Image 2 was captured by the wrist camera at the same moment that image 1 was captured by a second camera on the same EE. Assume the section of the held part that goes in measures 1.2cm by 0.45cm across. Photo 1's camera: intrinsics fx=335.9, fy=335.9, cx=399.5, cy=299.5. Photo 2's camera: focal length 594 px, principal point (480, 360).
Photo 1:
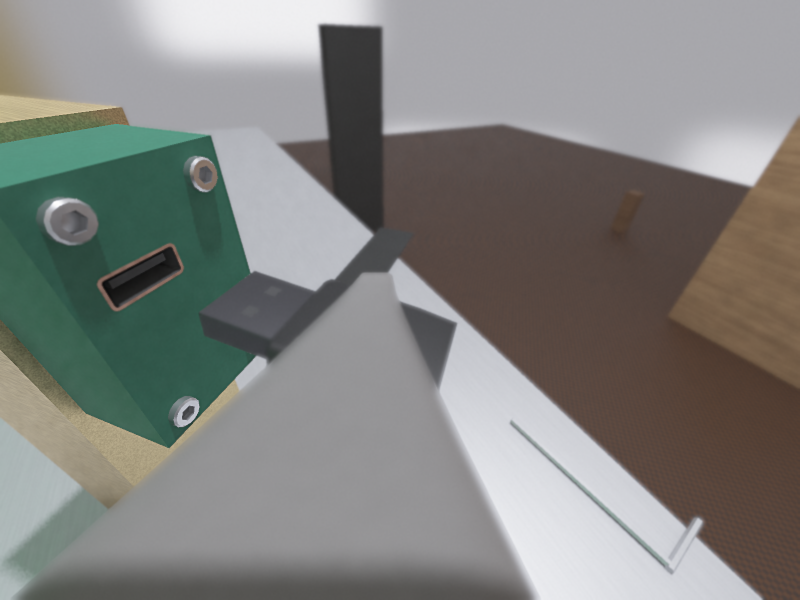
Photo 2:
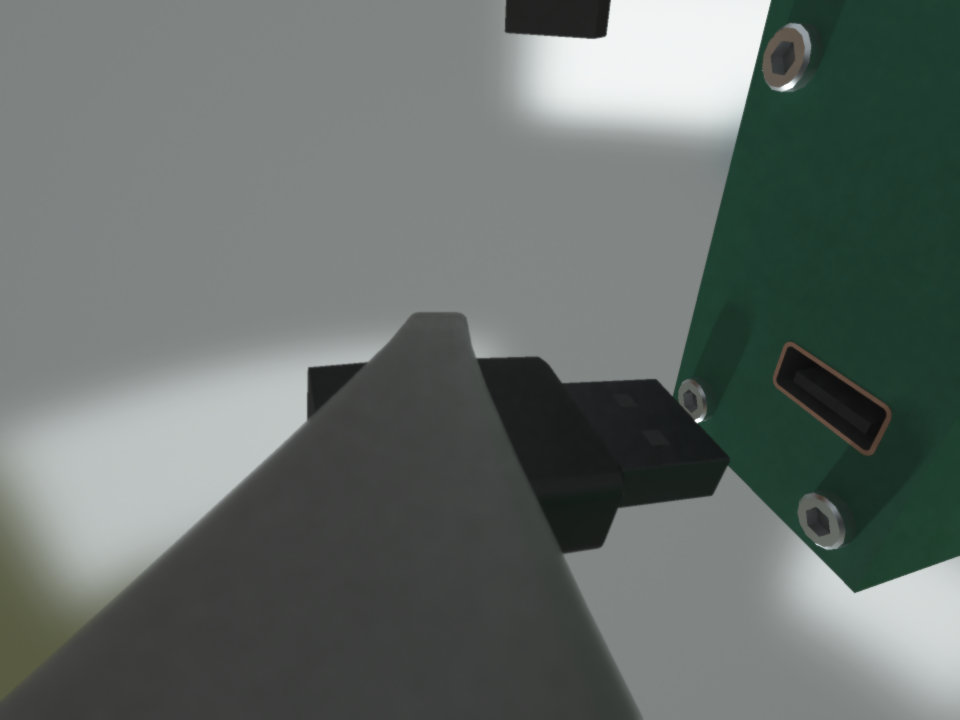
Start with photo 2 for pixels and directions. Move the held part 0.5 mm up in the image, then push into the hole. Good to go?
No. Tilt the held part's tail end 6.6° down in the image and 4.8° farther from the camera, pivoting on its leading end. Then make that move, and slide it straight in.
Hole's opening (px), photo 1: (145, 275)
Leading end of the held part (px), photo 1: (230, 300)
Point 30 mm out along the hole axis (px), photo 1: (302, 316)
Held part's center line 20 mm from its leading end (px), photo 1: (351, 344)
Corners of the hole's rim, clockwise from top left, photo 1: (99, 282), (171, 245), (181, 269), (116, 309)
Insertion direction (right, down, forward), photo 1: [-0.94, -0.22, 0.25]
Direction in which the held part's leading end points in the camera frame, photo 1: [-0.94, -0.31, 0.14]
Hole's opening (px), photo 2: (826, 395)
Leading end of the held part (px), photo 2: (683, 433)
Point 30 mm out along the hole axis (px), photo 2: (562, 454)
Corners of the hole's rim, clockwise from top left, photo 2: (788, 344), (889, 411), (868, 453), (775, 382)
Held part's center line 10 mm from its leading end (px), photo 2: (589, 441)
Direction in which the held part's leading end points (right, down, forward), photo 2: [0.94, -0.03, 0.34]
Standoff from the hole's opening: 17.9 mm
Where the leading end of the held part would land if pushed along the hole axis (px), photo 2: (831, 399)
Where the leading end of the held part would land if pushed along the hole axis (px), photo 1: (141, 277)

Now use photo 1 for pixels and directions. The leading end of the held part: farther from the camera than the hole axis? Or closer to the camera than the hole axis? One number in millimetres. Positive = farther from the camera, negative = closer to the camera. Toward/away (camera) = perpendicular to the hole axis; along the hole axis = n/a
-0.5

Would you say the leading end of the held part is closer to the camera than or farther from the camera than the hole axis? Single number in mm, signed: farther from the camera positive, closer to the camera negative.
-0.5
